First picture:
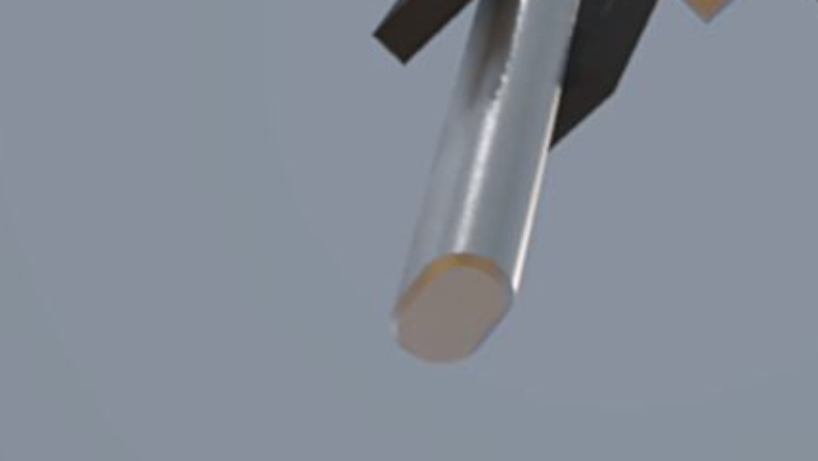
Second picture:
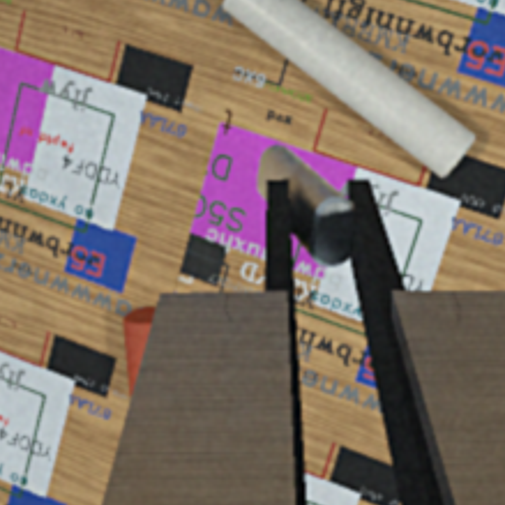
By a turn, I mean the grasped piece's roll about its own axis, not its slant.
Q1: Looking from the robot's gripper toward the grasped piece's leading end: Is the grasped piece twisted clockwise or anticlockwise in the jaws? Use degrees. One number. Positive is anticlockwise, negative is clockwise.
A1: -9

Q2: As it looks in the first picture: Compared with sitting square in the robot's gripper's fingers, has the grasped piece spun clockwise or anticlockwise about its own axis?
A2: anticlockwise

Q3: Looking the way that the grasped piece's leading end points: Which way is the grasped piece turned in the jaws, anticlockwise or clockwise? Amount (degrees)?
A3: clockwise, 9°

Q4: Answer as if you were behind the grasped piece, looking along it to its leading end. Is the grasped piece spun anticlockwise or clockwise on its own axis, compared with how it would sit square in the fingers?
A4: clockwise
